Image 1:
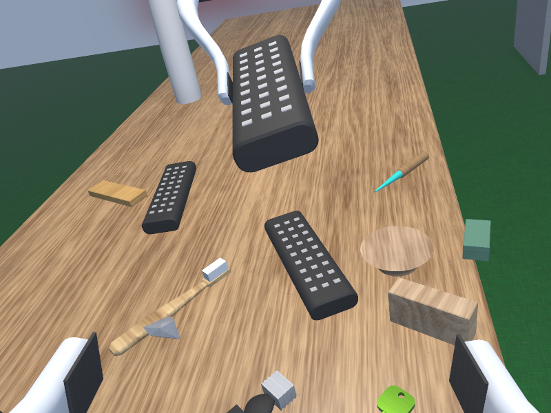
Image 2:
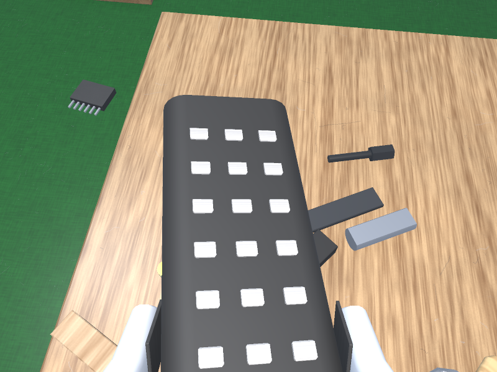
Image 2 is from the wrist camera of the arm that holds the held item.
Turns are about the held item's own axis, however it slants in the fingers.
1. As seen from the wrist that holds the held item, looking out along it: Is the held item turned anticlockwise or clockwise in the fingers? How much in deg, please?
9° clockwise

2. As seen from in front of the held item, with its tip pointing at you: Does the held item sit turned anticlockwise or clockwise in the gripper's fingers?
Anticlockwise

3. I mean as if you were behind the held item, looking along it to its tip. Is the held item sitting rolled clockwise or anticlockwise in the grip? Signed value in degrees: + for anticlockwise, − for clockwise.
-9

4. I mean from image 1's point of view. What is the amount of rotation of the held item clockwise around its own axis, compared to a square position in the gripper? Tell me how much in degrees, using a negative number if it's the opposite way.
-9

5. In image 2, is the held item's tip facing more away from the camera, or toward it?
Away

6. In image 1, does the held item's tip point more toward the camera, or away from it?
Toward
